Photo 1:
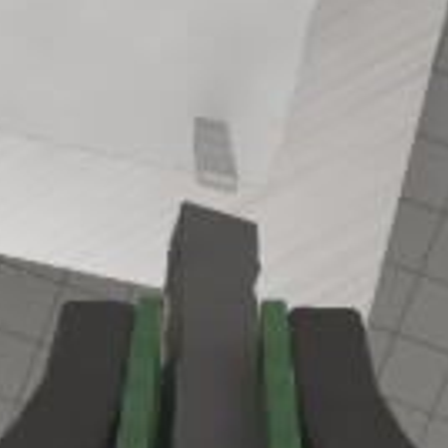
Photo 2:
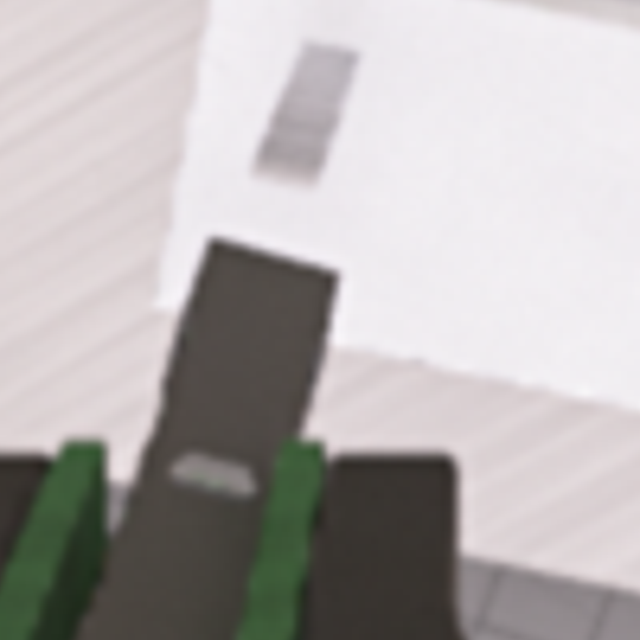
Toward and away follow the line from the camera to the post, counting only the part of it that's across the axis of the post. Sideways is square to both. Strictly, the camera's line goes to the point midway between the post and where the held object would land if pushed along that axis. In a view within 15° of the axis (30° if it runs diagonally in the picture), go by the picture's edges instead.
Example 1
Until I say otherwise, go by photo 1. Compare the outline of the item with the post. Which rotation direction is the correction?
Counterclockwise
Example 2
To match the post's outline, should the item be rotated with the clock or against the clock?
against
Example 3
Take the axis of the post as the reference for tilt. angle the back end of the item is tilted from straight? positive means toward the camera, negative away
-2°
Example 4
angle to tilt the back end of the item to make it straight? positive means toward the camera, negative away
+2°
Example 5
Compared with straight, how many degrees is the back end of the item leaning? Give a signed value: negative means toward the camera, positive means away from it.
+2°
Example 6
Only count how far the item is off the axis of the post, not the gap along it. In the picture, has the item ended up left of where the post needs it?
Yes
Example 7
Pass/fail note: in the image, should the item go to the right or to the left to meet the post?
To the right
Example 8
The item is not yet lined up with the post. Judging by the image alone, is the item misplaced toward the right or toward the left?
Toward the left
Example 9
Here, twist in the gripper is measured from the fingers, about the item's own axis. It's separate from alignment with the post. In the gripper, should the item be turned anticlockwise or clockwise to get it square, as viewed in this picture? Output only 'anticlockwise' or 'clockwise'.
anticlockwise
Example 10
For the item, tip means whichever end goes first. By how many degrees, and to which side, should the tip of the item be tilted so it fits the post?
3° to the left
